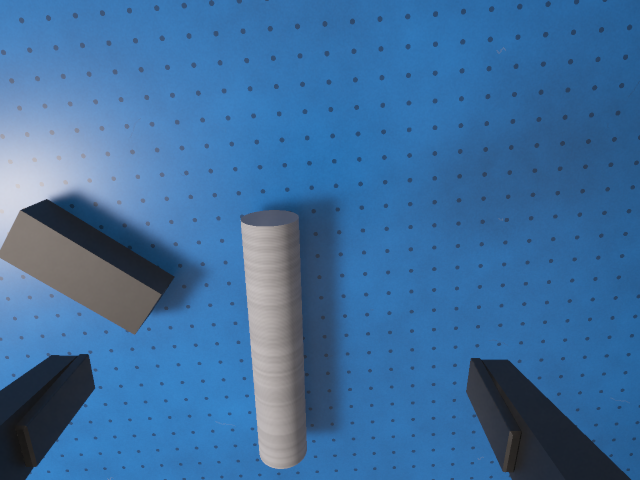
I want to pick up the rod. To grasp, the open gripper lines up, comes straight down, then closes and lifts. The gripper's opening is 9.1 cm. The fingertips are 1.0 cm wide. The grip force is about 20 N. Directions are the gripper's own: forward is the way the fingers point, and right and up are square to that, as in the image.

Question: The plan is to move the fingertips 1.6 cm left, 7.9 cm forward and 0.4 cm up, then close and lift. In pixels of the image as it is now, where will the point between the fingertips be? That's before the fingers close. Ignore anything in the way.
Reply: [257, 243]

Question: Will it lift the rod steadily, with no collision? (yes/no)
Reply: yes
